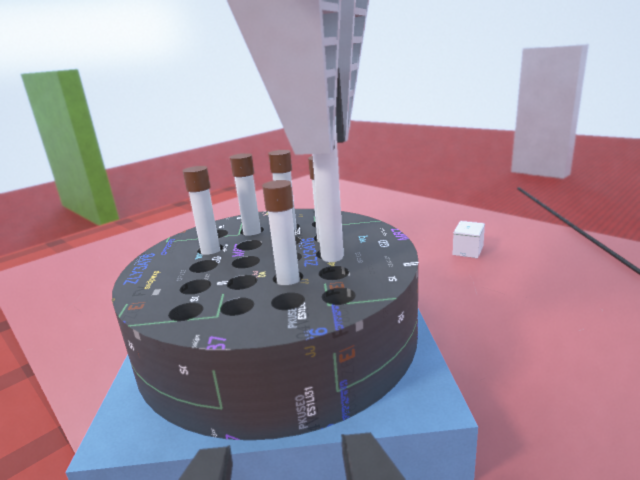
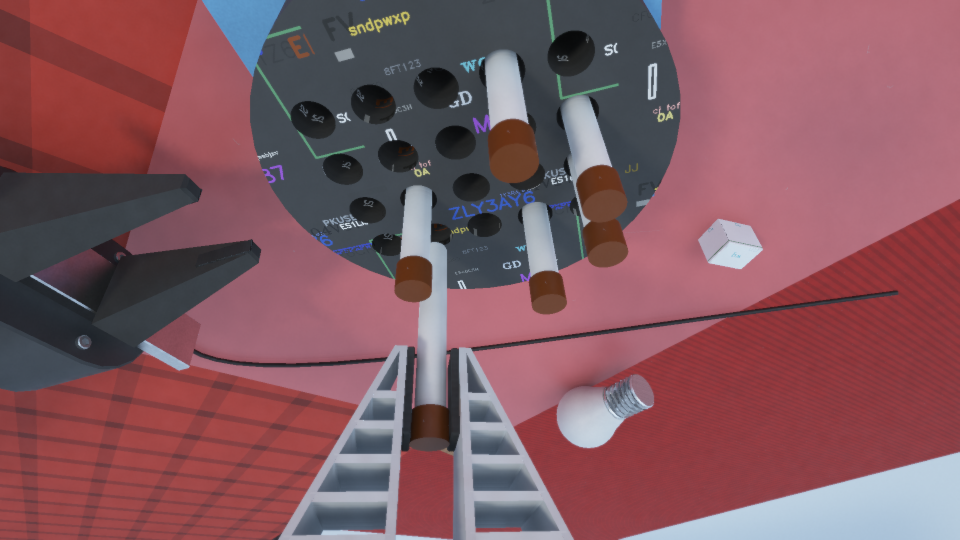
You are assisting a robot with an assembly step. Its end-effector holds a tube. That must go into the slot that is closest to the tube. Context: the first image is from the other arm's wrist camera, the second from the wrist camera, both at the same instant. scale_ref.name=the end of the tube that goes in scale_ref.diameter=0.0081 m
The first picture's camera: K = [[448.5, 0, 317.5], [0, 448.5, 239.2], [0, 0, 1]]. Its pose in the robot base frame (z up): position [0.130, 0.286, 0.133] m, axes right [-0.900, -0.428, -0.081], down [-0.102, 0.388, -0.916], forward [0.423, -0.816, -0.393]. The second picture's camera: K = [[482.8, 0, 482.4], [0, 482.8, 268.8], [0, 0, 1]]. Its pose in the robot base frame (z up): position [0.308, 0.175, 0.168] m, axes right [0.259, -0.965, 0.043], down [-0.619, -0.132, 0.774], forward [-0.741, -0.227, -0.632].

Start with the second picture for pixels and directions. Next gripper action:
It's lined up and straight, so guide it straight in.
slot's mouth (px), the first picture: (333, 272)
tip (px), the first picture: (332, 257)
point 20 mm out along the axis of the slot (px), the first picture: (329, 221)
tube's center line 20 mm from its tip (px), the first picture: (328, 204)
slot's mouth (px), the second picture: (435, 235)
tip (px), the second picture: (434, 249)
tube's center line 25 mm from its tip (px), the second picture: (432, 314)
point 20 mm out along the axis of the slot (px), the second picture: (434, 283)
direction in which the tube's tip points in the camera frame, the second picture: [-0.04, -0.78, 0.63]
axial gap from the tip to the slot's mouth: 6 mm
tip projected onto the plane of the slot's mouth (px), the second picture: (435, 235)
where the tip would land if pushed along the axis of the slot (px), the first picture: (333, 273)
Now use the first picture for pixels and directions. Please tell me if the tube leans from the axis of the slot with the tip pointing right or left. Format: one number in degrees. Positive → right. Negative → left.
0
